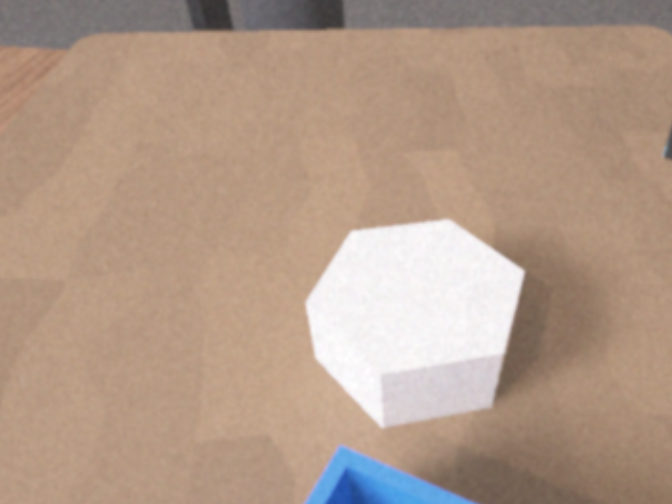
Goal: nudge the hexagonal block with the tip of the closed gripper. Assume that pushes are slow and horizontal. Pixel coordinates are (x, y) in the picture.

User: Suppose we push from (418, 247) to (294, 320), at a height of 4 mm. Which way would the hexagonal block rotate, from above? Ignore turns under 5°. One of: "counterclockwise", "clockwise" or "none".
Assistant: counterclockwise
